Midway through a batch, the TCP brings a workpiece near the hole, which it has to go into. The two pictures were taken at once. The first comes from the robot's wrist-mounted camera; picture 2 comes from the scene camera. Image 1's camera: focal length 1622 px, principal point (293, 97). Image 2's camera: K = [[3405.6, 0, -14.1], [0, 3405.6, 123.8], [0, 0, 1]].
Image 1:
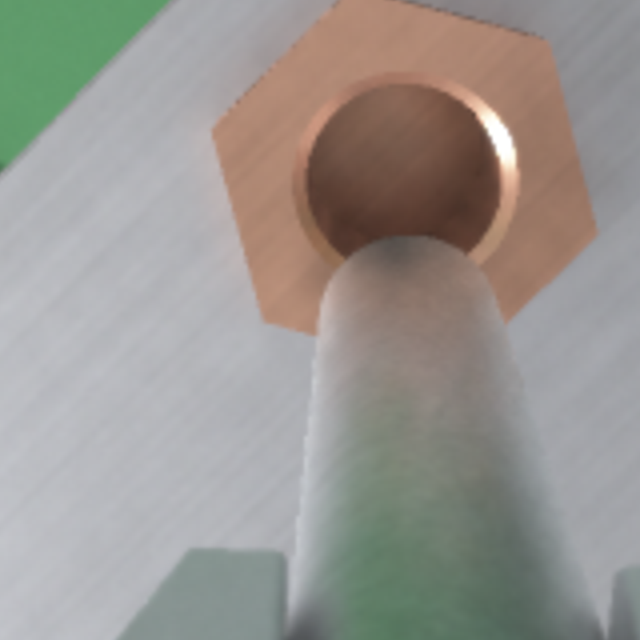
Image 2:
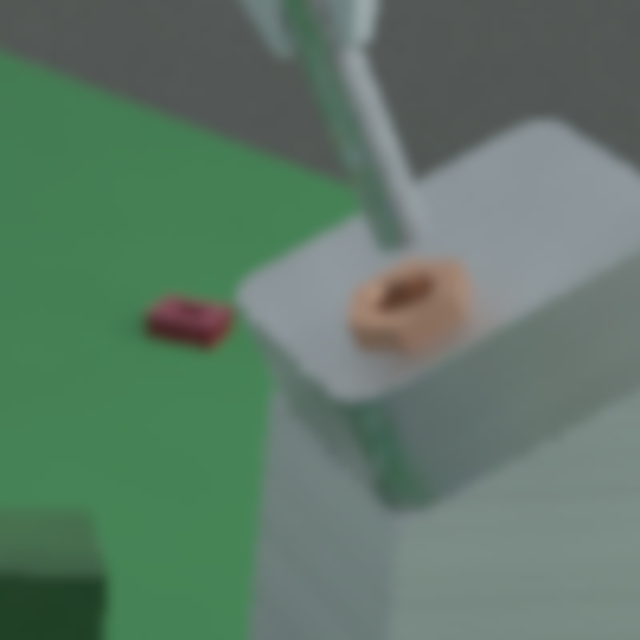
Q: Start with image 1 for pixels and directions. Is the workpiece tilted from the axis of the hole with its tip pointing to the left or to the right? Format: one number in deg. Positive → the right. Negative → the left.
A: 1.4
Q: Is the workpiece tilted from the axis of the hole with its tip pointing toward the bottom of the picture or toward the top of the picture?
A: up
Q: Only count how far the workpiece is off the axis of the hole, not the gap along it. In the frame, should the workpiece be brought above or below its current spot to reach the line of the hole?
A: Above
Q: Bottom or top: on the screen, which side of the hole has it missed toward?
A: bottom
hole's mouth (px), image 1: (404, 183)
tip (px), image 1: (409, 323)
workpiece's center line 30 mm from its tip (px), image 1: (430, 522)
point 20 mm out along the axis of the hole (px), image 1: (424, 240)
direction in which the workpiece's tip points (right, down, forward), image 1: [0.04, -0.13, 0.99]
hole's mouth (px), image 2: (403, 291)
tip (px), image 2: (402, 237)
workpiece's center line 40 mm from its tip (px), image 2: (330, 55)
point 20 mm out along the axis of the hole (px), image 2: (364, 204)
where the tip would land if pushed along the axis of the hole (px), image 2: (416, 270)
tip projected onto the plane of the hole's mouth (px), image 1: (402, 296)
